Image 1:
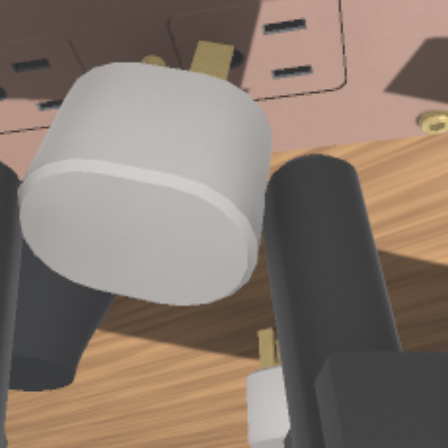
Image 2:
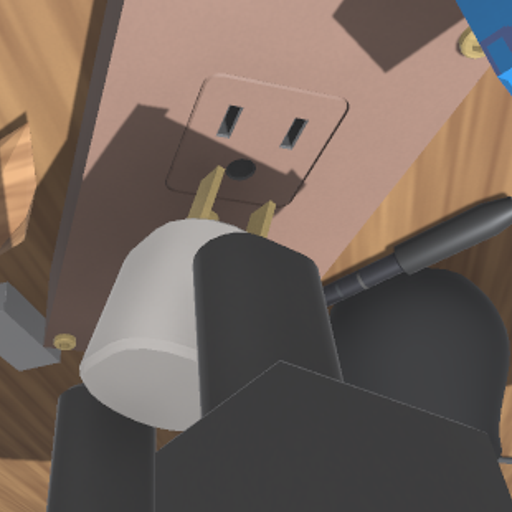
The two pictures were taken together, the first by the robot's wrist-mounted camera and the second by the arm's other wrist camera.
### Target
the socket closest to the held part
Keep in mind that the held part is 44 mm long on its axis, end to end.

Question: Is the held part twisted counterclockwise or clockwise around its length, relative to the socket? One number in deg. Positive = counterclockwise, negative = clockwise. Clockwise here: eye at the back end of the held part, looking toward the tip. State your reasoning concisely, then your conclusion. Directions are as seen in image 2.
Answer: Across its tip, its midline runs from [196, 184] to [251, 220]
Matched to the socket, that would run from [192, 189] to [256, 216]
So it's rolled about 16° clockwise
So: -16
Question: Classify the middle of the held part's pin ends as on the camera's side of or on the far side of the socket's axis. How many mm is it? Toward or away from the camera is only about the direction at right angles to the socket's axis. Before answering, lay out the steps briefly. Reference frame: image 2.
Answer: Image 2: tip at [224, 202], socket at [251, 148]
Image 1: tip at [184, 69], socket at [259, 54]
Let g be the gap along the axis, d the offset away from image 2's camera, and s the offset to the right in image 2
s ≈ -6.8 mm
In image 2 it looks 9.8 mm out along the axis: 0.69 g + 0.72 d + 0.03 s = 9.8
In image 1 it looks -13.8 mm across the axis (right is positive): -0.86 d + 0.51 s = -13.8
Solving: g = 2.0 mm, d = 12.0 mm
So: far side, 12.0 mm
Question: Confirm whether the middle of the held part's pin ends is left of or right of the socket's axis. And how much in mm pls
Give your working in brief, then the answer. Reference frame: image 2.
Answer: Tip at [224, 202], socket at [251, 148]
Gap along the axis ≈ 1.9 mm
Pushed straight in, it lands at [223, 196]
Its miss has a component of 34.5 px left
Scale that way ≈ 5.09 px/mm
Offset = 34.5 / 5.09 = 6.8 mm
So: left, 6.8 mm
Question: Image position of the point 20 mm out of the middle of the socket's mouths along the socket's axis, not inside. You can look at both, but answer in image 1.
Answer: [266, 144]
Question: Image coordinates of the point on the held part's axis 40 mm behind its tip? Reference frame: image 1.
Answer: [137, 220]
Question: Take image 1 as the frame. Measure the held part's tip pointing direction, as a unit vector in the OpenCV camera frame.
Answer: [0.24, -0.58, 0.78]
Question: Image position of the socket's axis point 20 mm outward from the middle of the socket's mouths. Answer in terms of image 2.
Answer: [264, 228]
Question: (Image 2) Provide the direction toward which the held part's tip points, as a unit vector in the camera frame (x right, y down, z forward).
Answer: [0.31, -0.78, 0.54]
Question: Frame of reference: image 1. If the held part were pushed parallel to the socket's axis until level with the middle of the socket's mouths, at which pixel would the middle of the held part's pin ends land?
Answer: [184, 62]
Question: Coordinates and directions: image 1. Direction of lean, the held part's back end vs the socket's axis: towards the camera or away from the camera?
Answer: towards
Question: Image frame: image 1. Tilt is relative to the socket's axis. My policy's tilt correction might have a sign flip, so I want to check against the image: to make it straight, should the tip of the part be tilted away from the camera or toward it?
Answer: The tip should be tilted toward the camera.
